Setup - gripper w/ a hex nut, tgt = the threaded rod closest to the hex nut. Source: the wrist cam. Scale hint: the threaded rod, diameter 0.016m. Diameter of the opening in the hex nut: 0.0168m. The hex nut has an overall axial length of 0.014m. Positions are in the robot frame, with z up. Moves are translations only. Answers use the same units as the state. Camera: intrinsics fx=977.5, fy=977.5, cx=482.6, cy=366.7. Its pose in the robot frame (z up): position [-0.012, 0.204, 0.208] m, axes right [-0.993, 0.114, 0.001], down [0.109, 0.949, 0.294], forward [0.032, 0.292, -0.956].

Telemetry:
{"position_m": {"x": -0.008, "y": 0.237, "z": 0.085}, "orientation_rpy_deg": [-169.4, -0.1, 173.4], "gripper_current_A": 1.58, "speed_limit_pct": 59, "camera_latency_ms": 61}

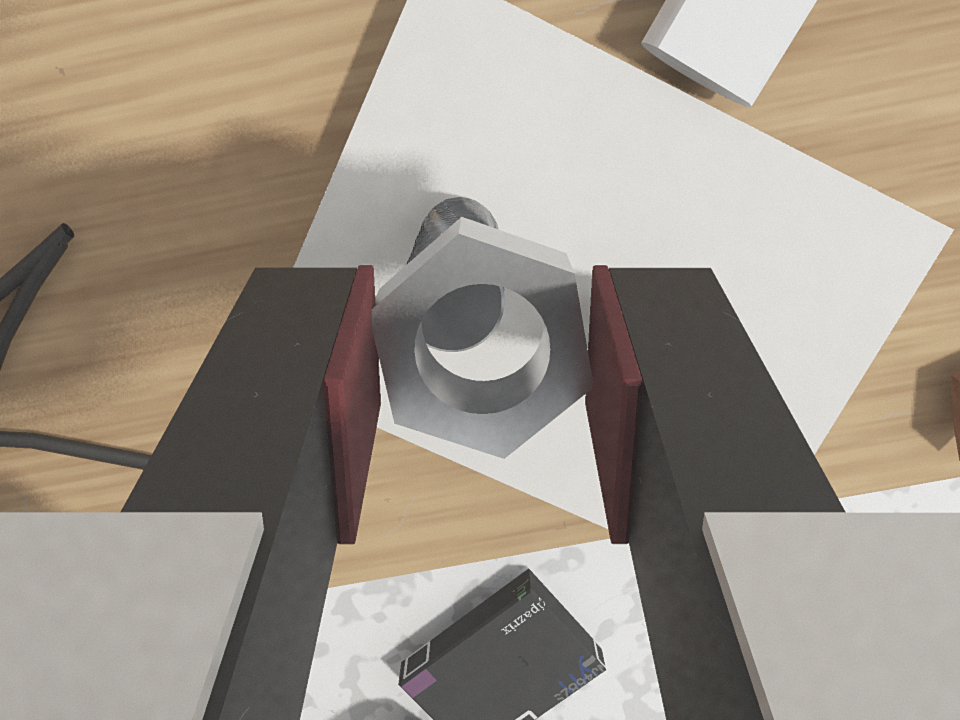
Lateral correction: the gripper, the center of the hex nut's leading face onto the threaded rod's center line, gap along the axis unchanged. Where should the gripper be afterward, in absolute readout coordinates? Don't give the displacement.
{"x": -0.004, "y": 0.235, "z": 0.085}
